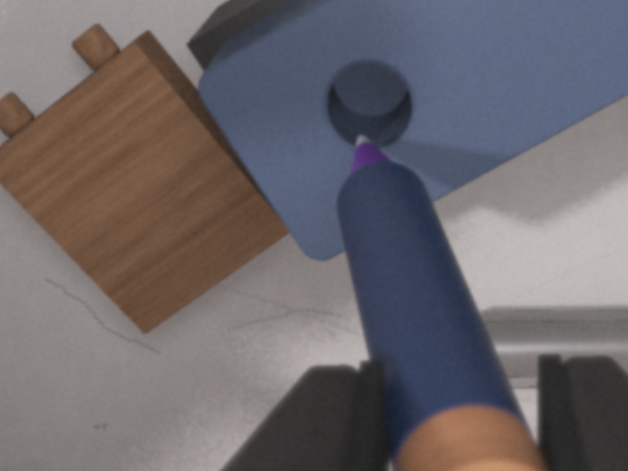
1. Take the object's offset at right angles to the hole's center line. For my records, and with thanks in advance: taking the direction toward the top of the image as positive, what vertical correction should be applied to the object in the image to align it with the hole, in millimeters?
+4 mm

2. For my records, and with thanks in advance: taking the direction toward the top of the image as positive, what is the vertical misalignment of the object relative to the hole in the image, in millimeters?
-4 mm

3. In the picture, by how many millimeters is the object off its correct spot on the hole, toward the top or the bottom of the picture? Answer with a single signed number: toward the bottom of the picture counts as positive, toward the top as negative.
+4 mm

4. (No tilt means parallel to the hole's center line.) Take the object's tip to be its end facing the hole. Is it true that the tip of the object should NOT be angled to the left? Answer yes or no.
yes

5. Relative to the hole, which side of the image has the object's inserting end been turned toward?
Left

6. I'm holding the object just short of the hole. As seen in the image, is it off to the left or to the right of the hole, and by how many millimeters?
To the left, 2 mm

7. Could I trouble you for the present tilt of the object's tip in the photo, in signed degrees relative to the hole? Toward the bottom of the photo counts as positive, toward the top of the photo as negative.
-3°
